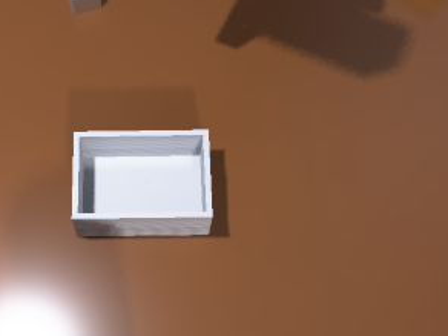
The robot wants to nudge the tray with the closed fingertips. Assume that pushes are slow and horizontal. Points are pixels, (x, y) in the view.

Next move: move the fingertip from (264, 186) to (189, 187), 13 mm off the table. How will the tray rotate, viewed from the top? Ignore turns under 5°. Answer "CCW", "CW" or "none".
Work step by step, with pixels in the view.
In the view, it goes mostly left.
The center of mass is at (142, 186).
The push's line passes through the center of mass.
Pushing left, through the center of mass, slides it with almost no turn.
Answer: none
